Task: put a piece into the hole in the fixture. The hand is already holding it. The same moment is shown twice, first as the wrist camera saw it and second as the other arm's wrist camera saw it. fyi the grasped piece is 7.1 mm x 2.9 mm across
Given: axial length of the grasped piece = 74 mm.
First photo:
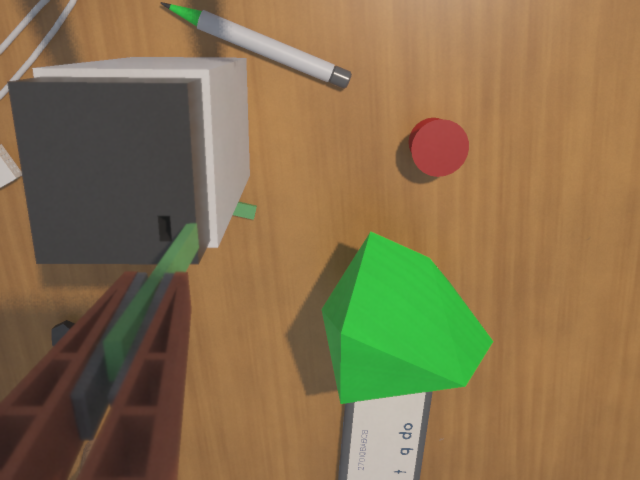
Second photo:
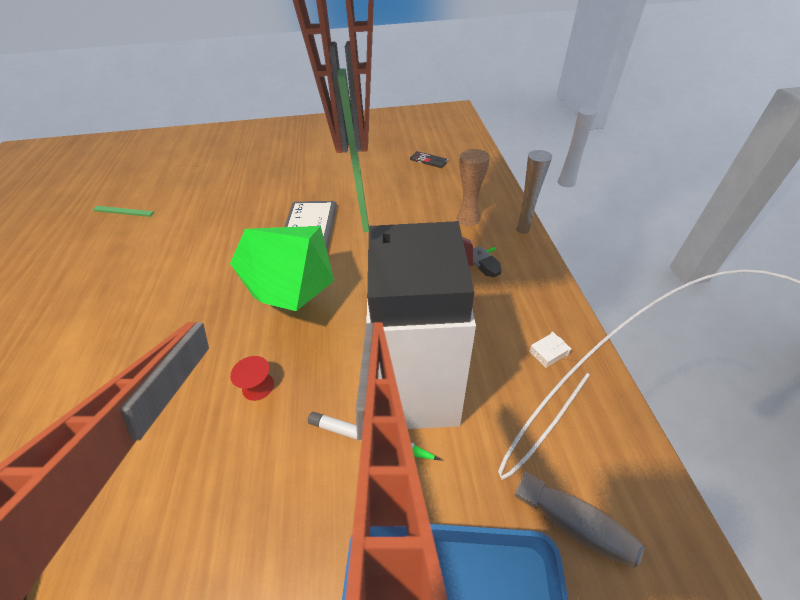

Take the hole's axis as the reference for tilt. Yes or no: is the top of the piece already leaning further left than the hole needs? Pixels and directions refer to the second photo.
yes
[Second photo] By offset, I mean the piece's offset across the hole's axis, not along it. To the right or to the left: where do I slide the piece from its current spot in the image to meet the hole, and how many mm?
To the right, 10 mm
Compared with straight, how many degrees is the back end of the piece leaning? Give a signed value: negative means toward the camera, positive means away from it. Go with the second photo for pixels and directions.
-3°
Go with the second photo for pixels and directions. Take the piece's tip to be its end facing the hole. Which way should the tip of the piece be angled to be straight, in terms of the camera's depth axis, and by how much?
Toward the camera, 3°
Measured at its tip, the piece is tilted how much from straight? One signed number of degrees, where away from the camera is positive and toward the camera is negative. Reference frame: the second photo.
+3°
